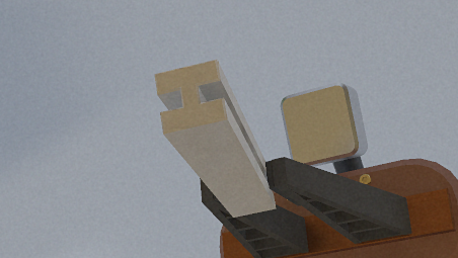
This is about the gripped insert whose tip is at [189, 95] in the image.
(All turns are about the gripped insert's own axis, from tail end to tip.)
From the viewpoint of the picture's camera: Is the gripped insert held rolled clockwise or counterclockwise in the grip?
counterclockwise

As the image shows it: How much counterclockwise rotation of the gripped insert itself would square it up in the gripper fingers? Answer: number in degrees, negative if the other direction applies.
-3.9

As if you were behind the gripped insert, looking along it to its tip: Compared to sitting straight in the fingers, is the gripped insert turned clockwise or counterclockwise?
clockwise

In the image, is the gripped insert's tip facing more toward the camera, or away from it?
toward
